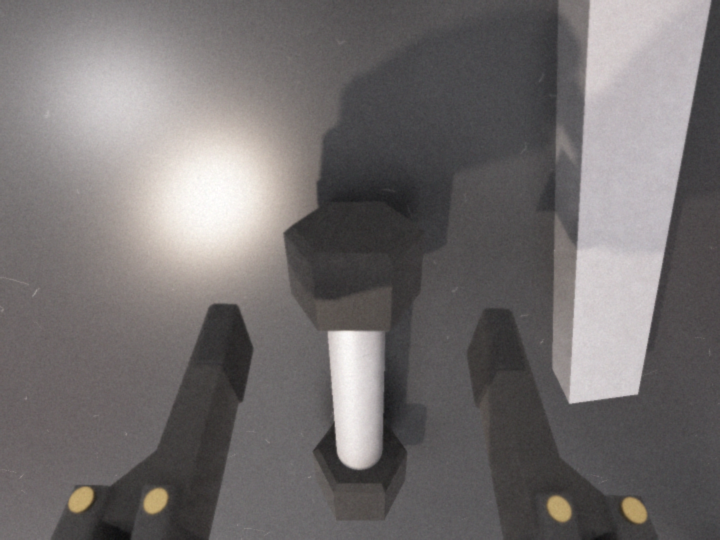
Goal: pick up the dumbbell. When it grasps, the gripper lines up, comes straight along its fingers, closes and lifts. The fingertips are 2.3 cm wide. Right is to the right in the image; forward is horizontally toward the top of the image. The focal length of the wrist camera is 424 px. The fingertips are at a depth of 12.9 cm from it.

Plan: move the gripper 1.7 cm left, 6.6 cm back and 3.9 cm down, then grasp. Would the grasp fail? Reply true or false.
false

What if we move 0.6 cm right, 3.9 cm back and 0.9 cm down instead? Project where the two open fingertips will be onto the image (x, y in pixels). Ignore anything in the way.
(285, 390) and (469, 394)

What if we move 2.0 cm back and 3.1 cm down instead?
(273, 311) and (449, 314)

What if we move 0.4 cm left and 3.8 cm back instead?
(251, 408) and (445, 412)

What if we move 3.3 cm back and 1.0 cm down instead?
(266, 376) and (454, 379)

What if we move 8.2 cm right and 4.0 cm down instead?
(486, 259) and (667, 262)

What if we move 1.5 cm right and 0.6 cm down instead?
(299, 315) and (517, 319)

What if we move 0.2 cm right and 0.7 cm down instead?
(259, 313) and (476, 317)
